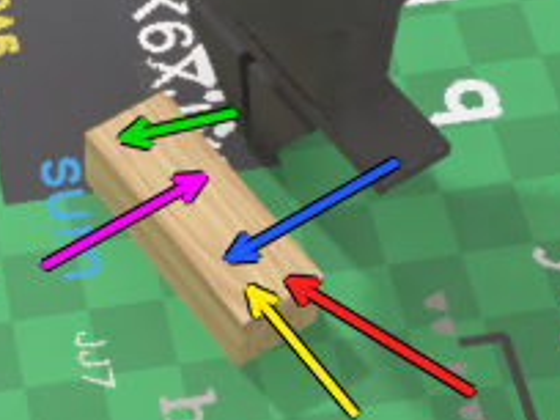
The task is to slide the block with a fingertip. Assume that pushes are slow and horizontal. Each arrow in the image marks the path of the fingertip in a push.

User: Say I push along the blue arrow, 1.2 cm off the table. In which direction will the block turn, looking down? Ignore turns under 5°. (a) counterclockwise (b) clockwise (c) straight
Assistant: b

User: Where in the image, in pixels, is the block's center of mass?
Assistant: (199, 226)

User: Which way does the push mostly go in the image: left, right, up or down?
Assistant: left

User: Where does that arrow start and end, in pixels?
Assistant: From (395, 162) to (230, 257)
